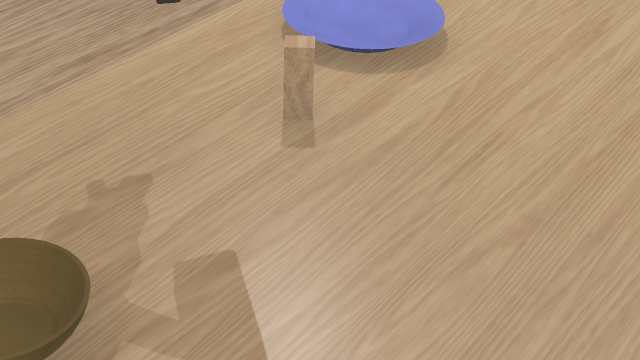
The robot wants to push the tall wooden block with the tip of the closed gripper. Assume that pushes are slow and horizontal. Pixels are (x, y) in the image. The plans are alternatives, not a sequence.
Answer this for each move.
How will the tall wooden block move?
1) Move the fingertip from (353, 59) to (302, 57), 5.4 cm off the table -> It starts to tip over.
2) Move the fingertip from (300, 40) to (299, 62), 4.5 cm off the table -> It starts to tip over.
